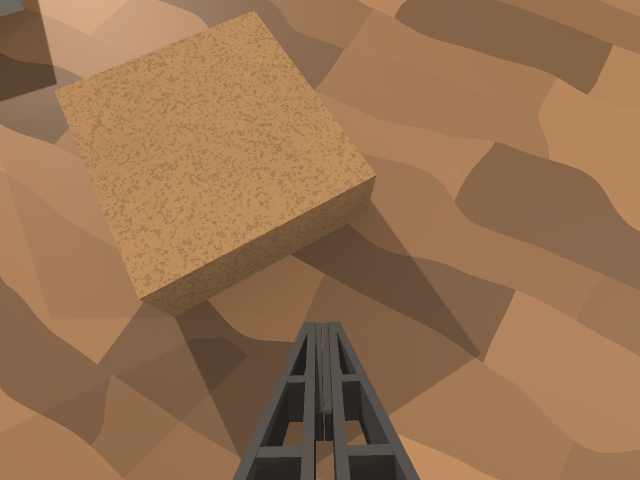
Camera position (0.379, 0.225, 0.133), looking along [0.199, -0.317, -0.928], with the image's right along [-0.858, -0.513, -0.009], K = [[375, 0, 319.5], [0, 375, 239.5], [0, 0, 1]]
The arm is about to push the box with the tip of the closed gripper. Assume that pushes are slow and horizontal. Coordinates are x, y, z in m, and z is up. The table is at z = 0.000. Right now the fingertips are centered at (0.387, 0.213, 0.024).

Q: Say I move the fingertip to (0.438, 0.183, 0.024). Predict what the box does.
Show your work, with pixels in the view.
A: The push goes from (322, 333) to (237, 178).
In the view, it goes mostly up.
The center of mass is at (216, 154). Projected to the push's height, it's at (209, 137).
The push's line passes through the center of mass.
Pushing up, through the center of mass, slides it with almost no turn.
Answer: It slides along with almost no turn.
